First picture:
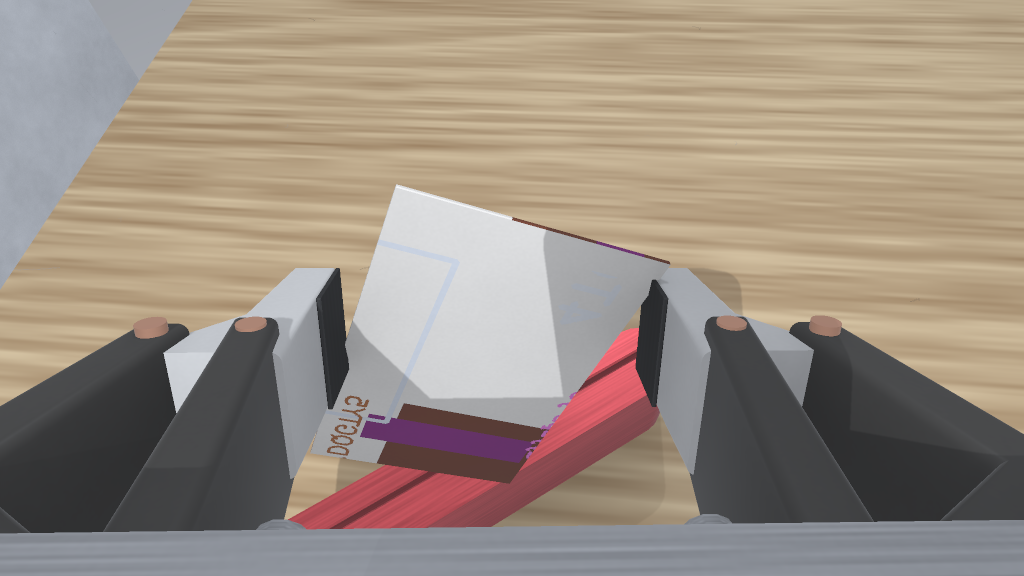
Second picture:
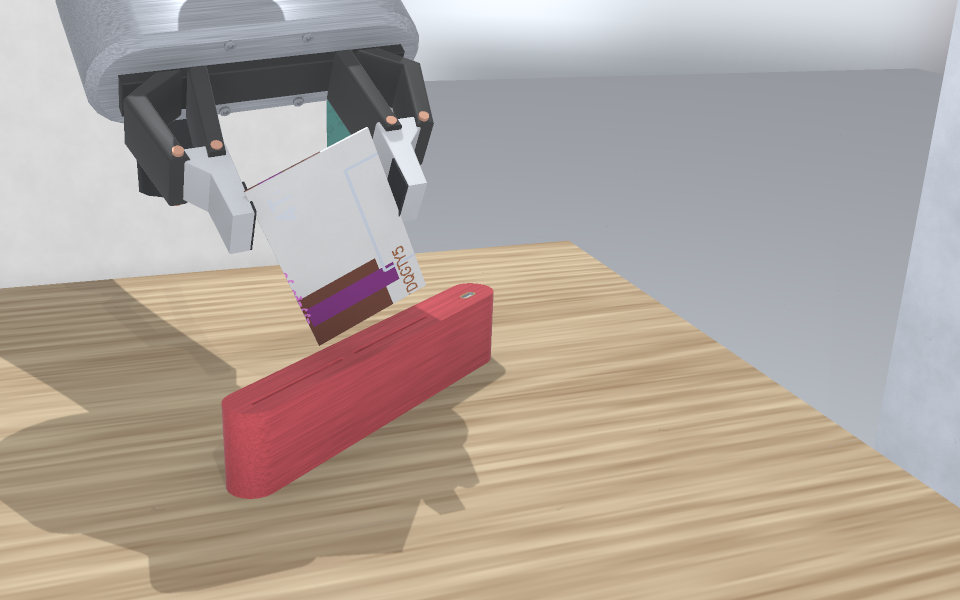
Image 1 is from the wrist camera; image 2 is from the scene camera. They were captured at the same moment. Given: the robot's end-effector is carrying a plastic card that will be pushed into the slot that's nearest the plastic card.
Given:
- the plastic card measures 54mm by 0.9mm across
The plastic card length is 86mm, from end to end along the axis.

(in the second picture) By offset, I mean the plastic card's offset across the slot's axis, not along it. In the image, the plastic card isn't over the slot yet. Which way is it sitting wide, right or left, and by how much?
Left, 8.5 mm

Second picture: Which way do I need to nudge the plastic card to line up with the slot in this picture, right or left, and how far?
Right, 8.5 mm

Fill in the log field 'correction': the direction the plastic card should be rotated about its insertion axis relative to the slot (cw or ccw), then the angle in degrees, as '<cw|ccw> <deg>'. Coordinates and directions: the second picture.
ccw 30

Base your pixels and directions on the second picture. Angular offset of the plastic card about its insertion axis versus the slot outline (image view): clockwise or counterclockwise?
clockwise

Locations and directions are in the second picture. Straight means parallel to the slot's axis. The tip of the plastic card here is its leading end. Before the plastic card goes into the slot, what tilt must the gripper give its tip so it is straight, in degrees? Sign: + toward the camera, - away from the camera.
+22°

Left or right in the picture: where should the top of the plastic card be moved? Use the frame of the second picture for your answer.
Right

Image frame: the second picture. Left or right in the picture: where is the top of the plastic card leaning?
Left

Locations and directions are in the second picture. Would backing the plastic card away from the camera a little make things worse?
No
